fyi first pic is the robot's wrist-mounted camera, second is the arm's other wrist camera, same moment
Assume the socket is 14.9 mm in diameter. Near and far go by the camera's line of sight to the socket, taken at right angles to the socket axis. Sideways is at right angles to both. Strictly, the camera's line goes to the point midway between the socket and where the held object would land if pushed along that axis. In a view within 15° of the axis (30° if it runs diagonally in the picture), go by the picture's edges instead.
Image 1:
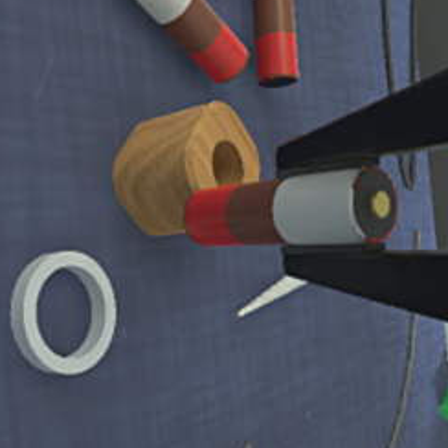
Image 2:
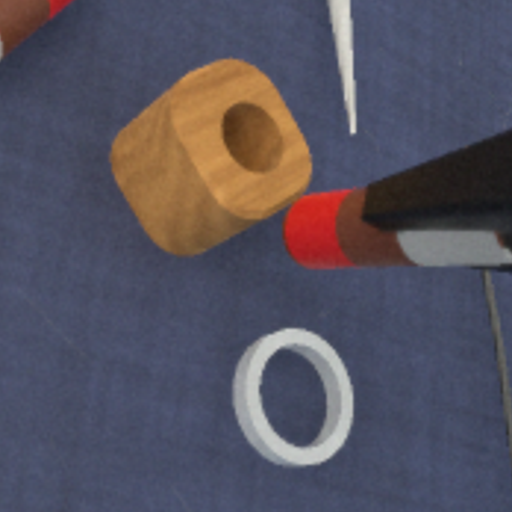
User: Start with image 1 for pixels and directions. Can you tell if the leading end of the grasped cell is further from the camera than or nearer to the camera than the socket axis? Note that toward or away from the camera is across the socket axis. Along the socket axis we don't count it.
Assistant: Nearer
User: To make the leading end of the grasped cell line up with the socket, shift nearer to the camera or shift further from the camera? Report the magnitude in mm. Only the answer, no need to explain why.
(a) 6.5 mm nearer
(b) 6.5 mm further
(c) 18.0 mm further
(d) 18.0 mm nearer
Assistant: c
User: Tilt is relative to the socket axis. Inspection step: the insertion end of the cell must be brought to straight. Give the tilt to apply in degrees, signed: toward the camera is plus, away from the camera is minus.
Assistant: 14°
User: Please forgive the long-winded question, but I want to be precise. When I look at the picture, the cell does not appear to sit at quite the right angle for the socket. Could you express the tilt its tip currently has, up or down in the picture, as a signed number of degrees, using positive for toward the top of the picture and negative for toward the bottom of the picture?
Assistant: +2°
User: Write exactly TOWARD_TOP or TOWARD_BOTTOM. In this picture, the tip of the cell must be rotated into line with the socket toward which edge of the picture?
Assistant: TOWARD_BOTTOM
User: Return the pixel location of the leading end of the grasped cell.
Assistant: [205, 217]
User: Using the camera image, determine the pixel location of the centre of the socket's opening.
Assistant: [228, 167]
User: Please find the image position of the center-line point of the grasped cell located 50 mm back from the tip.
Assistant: [376, 204]
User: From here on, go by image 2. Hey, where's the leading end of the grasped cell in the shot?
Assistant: [310, 232]
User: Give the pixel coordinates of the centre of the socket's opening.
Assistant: [253, 137]
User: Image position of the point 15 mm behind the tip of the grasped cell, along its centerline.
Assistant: [363, 227]
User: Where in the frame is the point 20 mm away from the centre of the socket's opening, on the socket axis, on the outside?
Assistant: [317, 94]
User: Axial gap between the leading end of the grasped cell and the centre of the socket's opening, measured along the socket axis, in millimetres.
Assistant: 3.1 mm
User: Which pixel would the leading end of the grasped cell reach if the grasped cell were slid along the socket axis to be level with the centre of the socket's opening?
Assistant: [300, 236]
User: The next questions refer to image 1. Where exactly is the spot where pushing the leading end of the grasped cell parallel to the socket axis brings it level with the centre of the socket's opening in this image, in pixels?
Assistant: [195, 219]
